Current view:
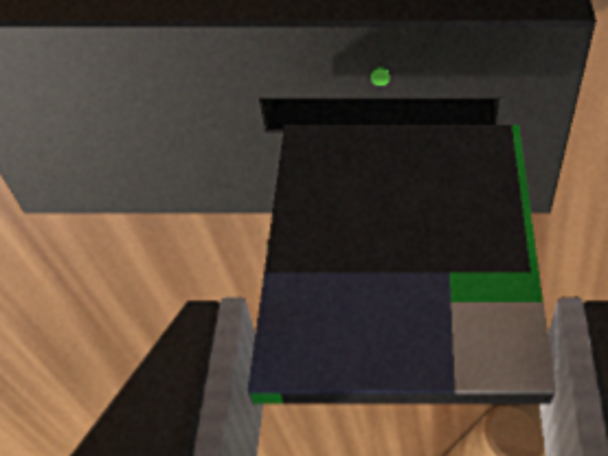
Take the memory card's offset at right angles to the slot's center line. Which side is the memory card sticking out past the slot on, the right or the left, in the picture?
right
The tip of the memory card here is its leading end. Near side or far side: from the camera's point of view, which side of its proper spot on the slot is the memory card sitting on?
Near side
